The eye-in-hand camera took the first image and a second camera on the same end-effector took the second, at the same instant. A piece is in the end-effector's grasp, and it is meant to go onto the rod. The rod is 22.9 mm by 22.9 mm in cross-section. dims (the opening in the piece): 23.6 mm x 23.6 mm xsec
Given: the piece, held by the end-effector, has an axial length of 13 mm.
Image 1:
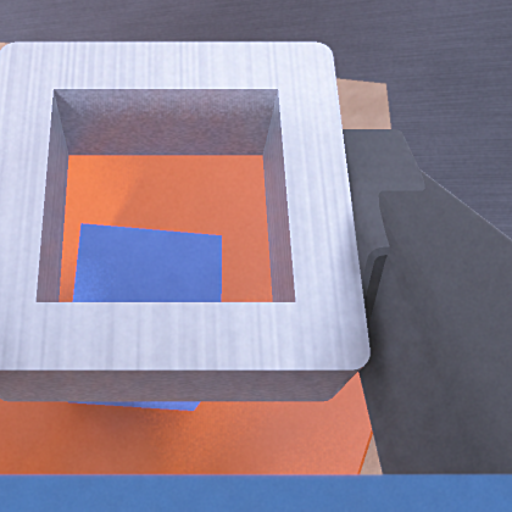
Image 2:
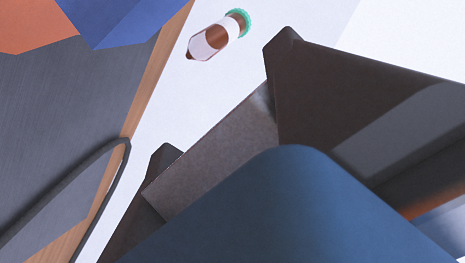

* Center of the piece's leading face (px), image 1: [165, 243]
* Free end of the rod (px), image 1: [148, 296]
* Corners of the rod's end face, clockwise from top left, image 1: [80, 223], [222, 235], [220, 375], [66, 364]
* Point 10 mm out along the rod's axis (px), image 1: [154, 272]
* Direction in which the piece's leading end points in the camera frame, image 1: [0.00, 0.44, 0.90]
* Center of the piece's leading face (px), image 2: [219, 120]
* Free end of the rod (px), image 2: [151, 17]
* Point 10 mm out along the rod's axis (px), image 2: [175, 51]
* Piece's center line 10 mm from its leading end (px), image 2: [247, 151]
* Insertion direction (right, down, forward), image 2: [-0.59, -0.80, -0.11]
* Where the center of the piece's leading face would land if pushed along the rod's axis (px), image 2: [143, 15]
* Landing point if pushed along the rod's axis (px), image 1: [143, 323]
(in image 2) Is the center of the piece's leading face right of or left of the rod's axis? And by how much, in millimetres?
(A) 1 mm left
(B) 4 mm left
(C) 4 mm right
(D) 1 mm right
A
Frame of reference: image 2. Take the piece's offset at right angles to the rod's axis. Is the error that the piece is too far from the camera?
No
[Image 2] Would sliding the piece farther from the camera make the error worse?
No
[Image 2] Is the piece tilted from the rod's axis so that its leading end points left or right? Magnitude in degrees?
6° left
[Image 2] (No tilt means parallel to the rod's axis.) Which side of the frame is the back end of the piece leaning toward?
Right
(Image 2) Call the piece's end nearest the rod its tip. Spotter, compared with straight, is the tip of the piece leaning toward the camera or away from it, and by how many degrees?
Away from the camera, 3°
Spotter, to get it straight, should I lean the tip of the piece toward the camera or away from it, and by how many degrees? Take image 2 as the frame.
Toward the camera, 3°
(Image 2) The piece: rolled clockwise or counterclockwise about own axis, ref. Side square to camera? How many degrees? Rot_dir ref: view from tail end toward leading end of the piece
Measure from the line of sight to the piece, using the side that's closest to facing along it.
28° counterclockwise
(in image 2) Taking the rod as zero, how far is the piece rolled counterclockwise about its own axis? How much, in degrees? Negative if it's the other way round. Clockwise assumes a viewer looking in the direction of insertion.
2
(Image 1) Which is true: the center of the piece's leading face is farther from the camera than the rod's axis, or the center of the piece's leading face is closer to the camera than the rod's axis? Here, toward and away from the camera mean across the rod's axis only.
Closer
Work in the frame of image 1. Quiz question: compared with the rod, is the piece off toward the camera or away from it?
Toward it
